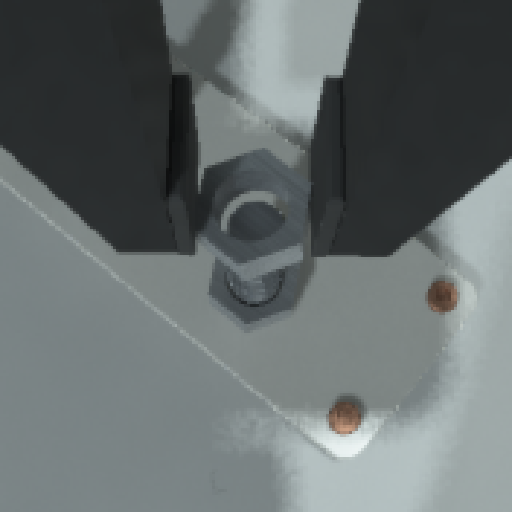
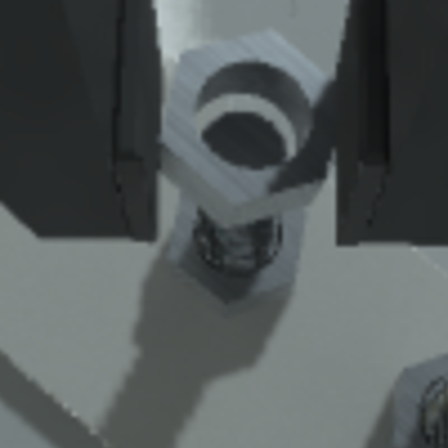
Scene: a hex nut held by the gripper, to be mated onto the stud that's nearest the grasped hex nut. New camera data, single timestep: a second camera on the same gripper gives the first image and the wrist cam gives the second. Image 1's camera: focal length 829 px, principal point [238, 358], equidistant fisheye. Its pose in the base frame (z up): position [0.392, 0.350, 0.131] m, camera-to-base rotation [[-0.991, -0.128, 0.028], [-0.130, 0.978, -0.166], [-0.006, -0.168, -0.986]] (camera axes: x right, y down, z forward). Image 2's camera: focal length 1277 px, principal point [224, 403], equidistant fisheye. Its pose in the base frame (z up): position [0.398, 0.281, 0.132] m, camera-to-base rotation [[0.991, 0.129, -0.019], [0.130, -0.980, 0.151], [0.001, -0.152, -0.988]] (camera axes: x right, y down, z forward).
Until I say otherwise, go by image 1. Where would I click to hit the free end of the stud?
[256, 228]

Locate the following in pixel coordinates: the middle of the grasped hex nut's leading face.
[257, 224]

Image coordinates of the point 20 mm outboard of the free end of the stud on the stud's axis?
[259, 166]

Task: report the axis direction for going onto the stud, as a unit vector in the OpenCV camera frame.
[0.01, 0.17, 0.99]

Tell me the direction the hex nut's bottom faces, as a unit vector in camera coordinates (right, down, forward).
[0.12, 0.17, 0.98]

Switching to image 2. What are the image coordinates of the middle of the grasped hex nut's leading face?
[241, 144]

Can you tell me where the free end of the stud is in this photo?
[241, 152]

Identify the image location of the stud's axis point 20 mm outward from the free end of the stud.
[245, 51]

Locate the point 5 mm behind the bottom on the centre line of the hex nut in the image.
[250, 122]

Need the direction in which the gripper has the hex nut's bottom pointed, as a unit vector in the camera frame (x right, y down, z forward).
[-0.11, 0.15, 0.98]

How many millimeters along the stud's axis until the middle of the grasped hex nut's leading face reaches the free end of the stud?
2 mm

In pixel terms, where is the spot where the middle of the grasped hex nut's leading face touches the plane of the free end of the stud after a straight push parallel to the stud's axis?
[241, 152]

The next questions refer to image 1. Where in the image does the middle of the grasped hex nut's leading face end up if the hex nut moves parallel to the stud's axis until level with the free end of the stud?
[256, 228]

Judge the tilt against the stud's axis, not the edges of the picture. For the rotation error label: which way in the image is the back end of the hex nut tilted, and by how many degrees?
Left, 6°
